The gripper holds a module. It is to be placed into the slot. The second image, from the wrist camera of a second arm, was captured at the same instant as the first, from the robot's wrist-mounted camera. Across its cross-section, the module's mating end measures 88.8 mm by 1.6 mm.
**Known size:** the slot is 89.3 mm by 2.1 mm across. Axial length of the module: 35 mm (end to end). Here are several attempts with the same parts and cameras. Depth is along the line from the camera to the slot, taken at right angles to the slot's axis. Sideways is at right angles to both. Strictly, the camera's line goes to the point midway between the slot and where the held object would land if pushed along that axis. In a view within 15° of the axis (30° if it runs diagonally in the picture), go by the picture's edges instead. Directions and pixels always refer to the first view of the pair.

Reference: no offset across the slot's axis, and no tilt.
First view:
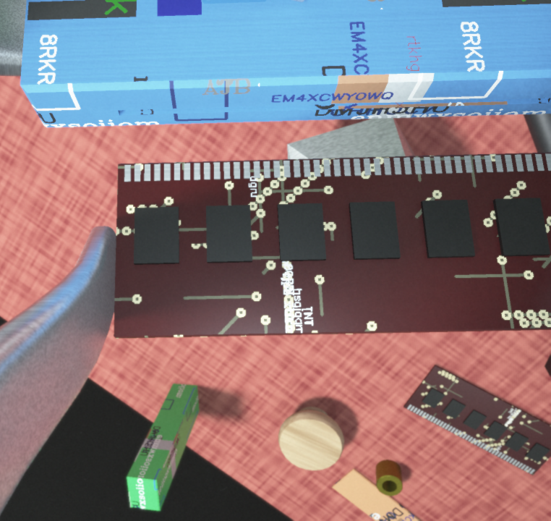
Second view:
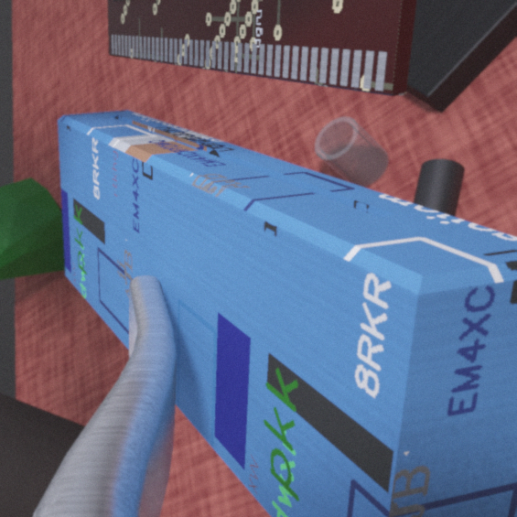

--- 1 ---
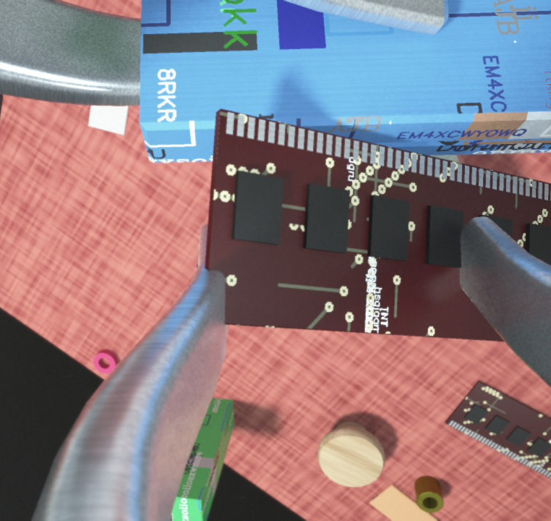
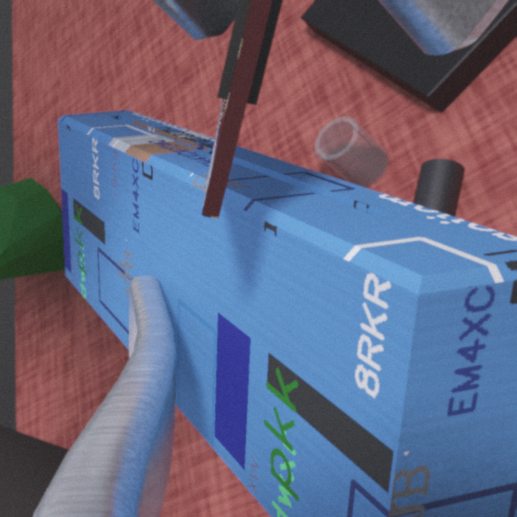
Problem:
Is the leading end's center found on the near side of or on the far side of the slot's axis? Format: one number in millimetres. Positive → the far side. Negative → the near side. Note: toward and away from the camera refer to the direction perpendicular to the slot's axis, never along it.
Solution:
-4.1
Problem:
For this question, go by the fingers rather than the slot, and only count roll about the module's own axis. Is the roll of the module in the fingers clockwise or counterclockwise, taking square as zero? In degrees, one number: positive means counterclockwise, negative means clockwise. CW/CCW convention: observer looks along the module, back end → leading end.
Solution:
-26.3
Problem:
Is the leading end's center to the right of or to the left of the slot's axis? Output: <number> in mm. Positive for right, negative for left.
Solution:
-7.1
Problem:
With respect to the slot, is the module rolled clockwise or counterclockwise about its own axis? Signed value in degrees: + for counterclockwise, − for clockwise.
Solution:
-26.8
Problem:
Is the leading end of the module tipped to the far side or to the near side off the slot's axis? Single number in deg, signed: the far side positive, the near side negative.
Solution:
-7.8
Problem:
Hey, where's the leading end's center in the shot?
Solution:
[421, 155]
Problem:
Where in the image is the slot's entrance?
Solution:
[458, 142]

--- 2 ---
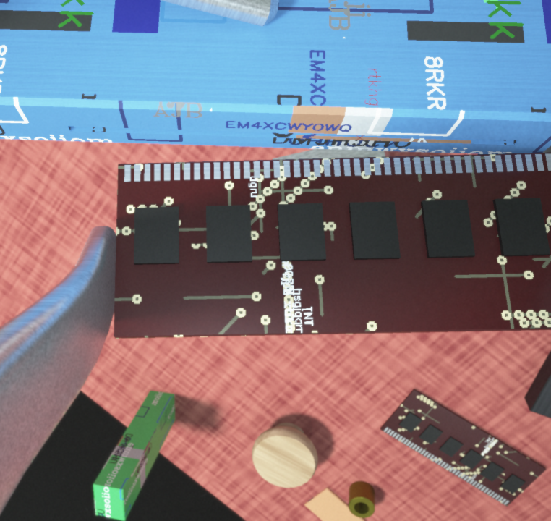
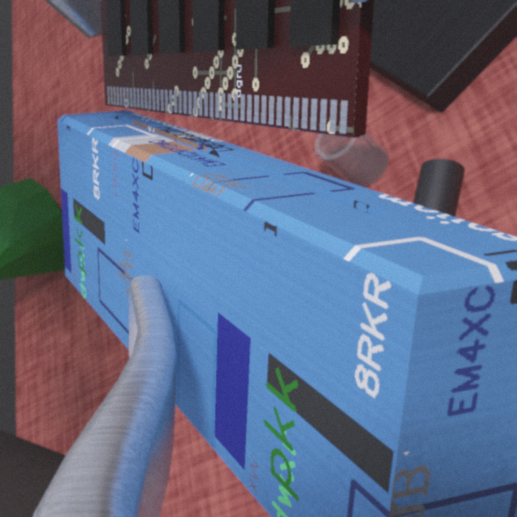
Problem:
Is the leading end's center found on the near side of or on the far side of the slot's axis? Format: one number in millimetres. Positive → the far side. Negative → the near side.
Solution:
4.1
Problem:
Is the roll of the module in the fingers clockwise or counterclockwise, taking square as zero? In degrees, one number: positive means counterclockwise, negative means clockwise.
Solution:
0.0
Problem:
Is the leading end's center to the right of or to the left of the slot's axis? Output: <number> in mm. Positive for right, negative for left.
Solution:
9.3
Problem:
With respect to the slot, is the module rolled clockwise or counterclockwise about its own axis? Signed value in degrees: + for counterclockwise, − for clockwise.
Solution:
0.7
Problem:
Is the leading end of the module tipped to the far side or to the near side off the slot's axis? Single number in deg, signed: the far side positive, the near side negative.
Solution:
-0.6
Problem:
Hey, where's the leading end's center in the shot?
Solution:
[337, 159]
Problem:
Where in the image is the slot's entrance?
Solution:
[290, 135]

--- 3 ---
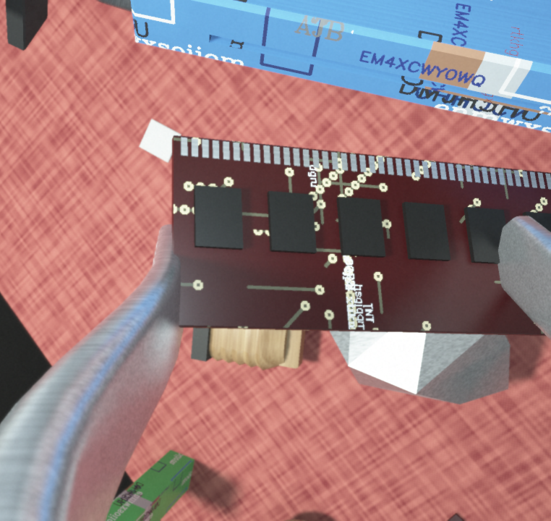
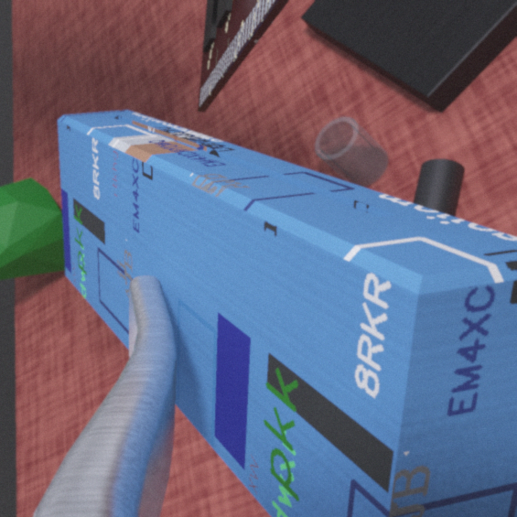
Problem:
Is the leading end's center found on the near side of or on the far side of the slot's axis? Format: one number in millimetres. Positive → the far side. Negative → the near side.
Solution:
5.8
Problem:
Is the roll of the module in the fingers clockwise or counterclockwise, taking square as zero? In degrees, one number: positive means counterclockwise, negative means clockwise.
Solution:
-15.7
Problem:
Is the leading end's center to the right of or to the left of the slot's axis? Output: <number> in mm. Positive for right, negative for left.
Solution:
-3.4
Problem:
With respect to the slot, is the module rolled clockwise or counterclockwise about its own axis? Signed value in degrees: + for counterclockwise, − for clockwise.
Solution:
-15.7
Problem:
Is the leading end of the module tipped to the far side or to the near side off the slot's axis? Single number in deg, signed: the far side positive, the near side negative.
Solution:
-15.3
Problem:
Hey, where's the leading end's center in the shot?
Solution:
[388, 157]
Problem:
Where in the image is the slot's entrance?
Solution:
[420, 83]

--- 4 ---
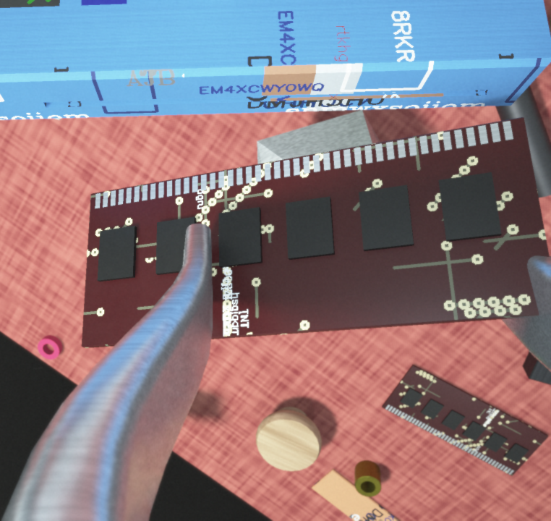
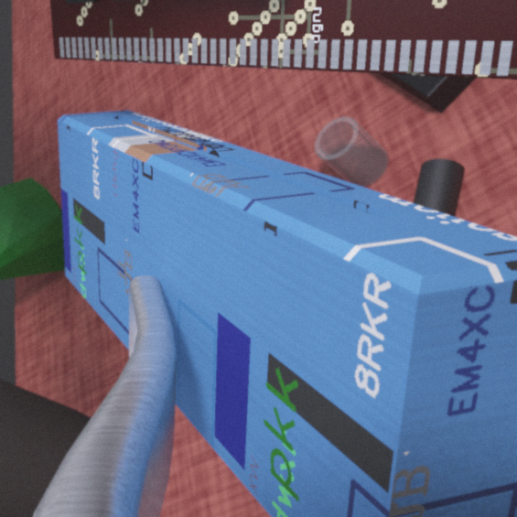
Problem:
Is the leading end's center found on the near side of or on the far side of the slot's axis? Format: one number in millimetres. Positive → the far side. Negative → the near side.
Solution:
4.8
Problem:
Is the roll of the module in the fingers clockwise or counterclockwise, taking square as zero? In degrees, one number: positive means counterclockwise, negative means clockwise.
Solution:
20.9
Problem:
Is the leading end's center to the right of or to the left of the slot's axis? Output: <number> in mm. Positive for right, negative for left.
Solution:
2.4
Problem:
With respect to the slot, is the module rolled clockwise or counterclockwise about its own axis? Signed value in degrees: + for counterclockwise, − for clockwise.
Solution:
20.9
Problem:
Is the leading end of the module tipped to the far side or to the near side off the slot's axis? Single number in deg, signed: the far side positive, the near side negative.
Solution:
2.0
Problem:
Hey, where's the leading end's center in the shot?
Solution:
[279, 161]
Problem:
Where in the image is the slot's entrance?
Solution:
[264, 98]
